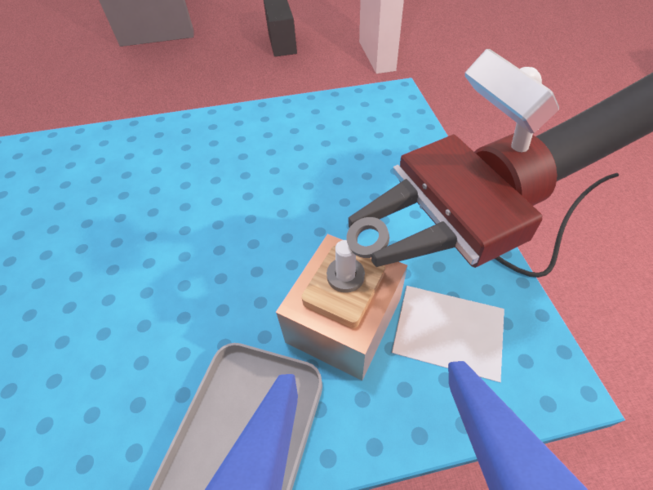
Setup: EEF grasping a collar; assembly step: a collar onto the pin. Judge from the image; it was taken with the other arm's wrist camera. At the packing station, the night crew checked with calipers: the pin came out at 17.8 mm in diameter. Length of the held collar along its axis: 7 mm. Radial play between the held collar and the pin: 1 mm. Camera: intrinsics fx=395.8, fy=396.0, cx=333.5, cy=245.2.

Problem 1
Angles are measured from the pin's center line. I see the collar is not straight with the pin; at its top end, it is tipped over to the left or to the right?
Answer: It is tipped to the left.
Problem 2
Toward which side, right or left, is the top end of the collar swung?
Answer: left
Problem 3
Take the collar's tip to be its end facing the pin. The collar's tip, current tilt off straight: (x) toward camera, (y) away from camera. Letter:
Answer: y
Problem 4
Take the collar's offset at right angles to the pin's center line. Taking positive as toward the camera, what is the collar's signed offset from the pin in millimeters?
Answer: -5 mm
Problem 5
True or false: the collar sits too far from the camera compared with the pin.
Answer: True
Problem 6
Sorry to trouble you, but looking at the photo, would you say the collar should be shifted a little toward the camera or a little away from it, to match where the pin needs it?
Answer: toward
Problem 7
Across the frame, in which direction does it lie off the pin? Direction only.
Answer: right
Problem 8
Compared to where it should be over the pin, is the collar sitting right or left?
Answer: right
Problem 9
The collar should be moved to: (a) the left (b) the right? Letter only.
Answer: a
